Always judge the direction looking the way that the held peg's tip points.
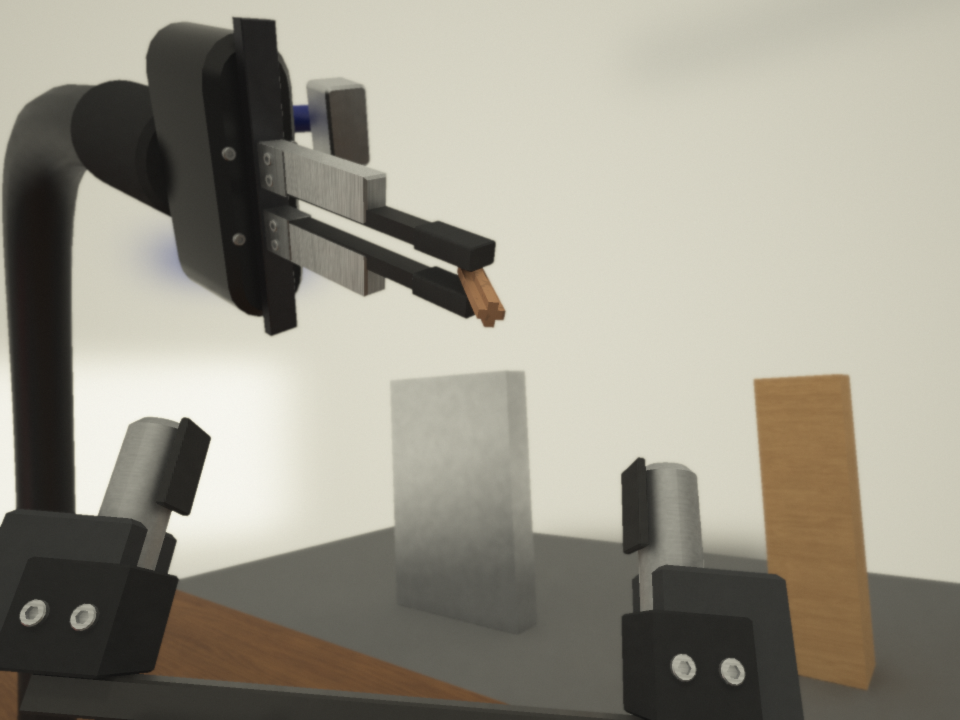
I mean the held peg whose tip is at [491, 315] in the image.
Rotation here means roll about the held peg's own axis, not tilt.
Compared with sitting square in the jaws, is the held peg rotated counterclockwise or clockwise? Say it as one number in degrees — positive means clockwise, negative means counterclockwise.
-5
